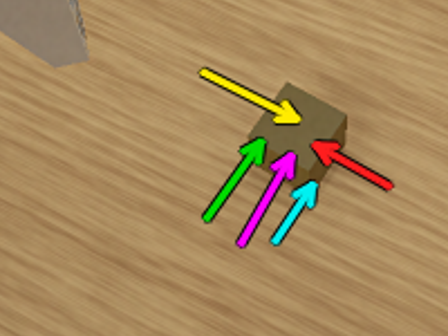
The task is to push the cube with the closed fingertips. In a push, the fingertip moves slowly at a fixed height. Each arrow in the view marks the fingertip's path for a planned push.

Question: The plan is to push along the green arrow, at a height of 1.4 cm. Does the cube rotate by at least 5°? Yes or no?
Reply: Yes
